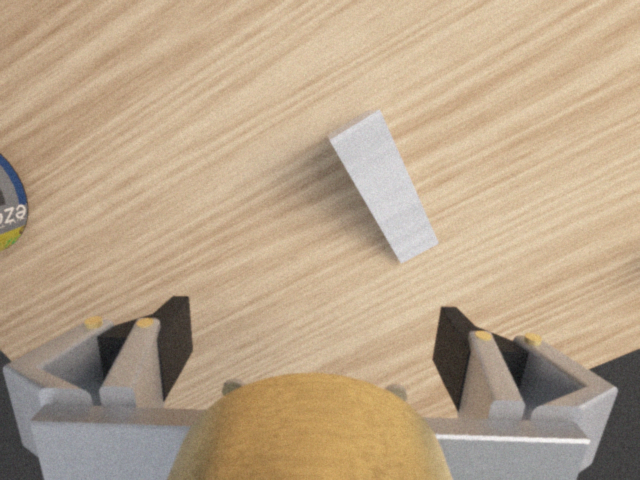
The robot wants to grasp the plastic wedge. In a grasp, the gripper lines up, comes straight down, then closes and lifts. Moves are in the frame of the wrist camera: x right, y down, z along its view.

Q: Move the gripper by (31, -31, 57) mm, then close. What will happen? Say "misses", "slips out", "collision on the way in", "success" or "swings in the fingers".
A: slips out
